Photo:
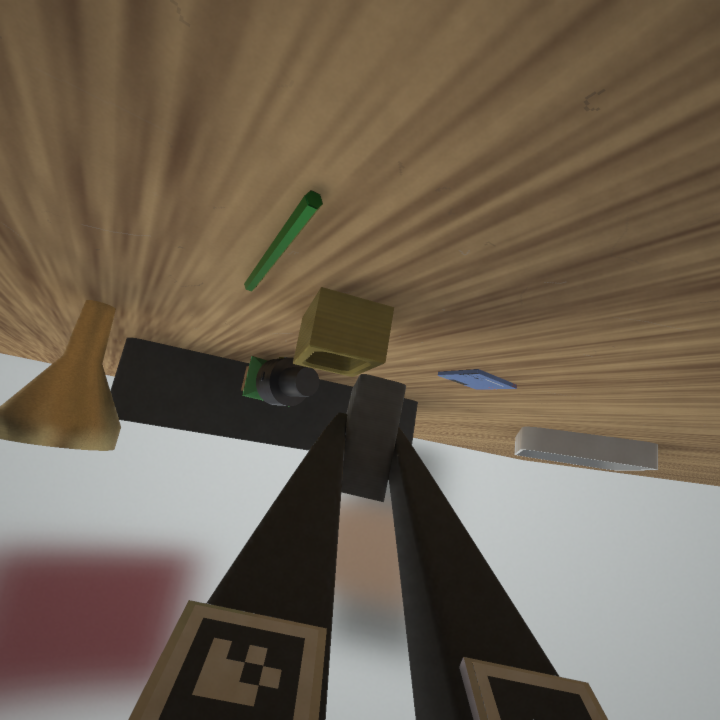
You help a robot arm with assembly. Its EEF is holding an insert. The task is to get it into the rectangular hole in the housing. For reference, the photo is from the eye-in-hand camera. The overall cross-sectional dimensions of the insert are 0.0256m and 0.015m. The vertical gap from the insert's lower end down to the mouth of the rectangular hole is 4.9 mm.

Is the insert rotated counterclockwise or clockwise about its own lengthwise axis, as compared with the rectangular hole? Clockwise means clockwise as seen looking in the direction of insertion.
Counterclockwise
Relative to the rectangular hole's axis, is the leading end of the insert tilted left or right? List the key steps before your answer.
Leading end at (377, 387)
30 mm back along its center line: (357, 478)
If it were straight, that would be at (362, 479)
The difference has a component of 5.5 px left
At about 3.17 px/mm, that's 5.5 / 3.17 = 1.7 mm
Its rear end leans asin(1.7 / 30) = 3° that way, so its leading end points right
=> Right
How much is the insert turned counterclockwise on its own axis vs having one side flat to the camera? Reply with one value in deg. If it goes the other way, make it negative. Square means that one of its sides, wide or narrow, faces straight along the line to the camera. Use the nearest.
-7
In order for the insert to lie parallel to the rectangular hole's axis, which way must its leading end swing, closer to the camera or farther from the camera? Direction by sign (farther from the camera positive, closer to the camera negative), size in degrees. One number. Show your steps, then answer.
If it were straight, the insert would be seen about 81° from end-on
It's seen about 75° from end-on
Its rear end leans 81 - 75 = 6° closer to the camera, so its leading end points farther from the camera
=> -6
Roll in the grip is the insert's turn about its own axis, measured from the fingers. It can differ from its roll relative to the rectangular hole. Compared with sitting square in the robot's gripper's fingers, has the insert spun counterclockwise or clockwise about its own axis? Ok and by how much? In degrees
0 degrees
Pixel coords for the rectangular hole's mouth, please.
(334, 363)
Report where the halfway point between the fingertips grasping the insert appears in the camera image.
(366, 429)
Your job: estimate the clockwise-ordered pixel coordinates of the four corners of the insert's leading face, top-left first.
(360, 372), (408, 384), (390, 400), (351, 390)
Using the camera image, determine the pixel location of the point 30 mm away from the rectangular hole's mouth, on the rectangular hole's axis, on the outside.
(317, 456)
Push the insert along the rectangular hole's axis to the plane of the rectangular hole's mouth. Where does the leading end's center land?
(379, 373)
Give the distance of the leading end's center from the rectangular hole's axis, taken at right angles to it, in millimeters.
15.8
